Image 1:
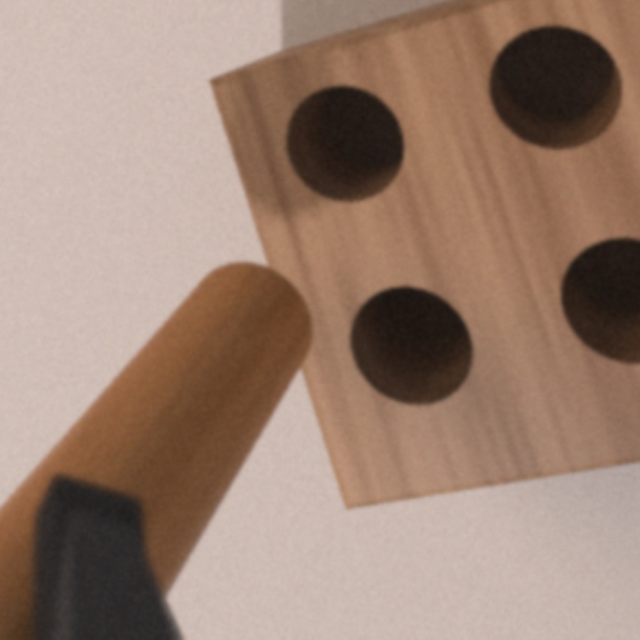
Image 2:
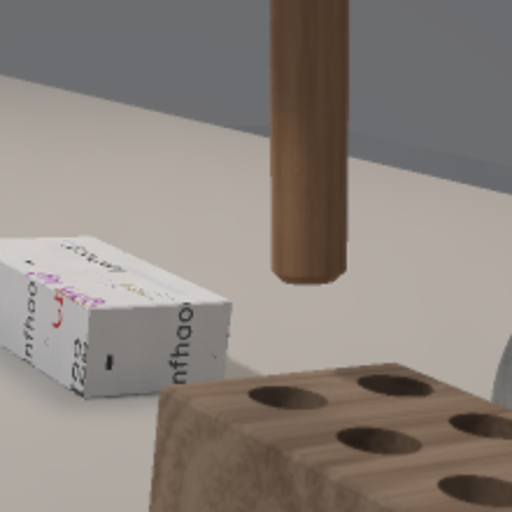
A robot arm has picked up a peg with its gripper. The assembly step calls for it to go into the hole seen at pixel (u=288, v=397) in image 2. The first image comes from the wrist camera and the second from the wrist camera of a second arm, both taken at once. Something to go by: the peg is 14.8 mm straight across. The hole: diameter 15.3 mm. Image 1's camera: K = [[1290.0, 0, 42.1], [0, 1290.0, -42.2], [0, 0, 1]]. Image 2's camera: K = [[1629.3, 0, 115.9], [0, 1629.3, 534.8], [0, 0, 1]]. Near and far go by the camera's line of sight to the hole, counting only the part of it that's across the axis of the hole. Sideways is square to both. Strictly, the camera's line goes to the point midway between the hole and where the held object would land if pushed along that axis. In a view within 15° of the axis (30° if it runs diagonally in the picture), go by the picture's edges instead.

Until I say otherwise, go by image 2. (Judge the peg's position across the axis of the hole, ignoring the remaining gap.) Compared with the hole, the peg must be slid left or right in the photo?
Left
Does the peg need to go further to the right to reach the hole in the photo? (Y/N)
N
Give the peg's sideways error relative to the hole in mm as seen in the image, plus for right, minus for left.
+1 mm
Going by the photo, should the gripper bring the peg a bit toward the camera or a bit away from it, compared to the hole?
A bit toward the camera, 17 mm.
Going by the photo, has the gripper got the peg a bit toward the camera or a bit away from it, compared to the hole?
A bit away from the camera, 17 mm.
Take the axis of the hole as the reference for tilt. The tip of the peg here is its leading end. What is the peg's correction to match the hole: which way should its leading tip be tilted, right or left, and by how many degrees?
Left, 6.8 degrees
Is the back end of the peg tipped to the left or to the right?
left
